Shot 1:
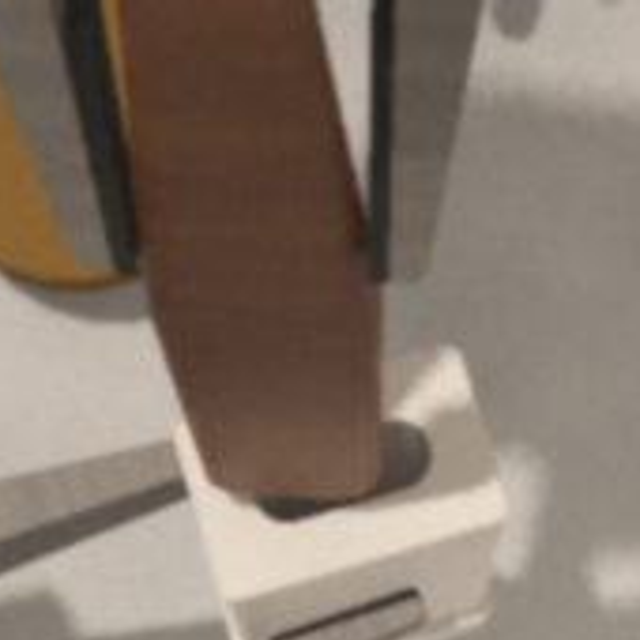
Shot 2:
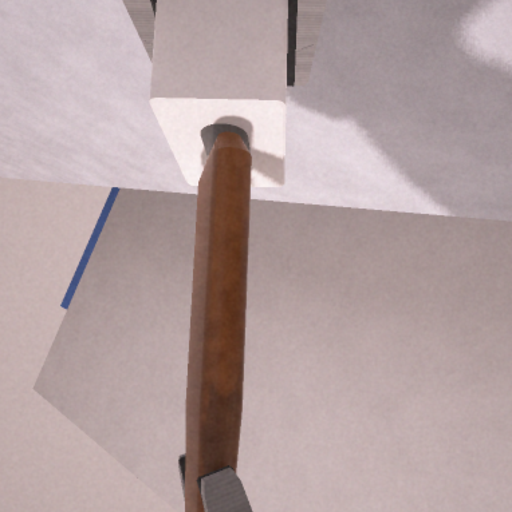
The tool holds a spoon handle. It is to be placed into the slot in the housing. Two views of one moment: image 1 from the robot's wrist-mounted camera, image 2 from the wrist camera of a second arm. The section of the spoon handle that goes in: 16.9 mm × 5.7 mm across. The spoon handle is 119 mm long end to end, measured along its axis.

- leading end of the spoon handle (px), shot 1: (293, 480)
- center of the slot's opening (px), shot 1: (341, 471)
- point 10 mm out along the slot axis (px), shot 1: (339, 434)
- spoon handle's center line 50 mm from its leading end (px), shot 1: (250, 213)
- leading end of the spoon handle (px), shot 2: (224, 147)
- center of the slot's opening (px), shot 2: (228, 152)
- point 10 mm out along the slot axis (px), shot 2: (225, 210)
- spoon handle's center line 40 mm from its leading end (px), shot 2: (211, 412)
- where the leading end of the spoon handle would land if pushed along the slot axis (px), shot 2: (224, 137)
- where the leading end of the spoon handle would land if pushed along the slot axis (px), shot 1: (294, 485)

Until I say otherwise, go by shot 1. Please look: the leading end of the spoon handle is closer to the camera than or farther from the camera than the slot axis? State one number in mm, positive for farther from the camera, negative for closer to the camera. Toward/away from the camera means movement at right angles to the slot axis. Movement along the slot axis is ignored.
-0.9

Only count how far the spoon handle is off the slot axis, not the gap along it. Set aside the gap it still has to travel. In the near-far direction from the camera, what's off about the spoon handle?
It's too near the camera.

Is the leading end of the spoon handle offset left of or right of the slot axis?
left

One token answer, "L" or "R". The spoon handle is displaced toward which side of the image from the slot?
L

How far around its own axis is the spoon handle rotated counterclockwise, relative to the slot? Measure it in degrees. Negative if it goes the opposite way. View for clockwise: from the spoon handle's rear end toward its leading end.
-19

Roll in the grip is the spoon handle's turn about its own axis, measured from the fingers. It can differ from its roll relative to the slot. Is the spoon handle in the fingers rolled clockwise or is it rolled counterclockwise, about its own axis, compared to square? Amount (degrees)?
0°

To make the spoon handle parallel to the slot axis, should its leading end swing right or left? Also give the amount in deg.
0°

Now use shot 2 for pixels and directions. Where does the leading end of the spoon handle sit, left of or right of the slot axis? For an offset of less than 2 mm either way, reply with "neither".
neither

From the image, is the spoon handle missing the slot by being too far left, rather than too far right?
Yes
